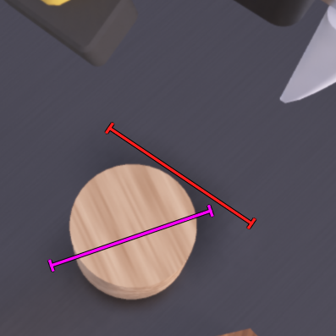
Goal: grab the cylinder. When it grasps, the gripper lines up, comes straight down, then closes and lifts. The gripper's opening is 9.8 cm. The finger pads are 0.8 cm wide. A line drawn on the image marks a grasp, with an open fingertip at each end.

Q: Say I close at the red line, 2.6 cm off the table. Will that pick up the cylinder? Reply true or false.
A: false
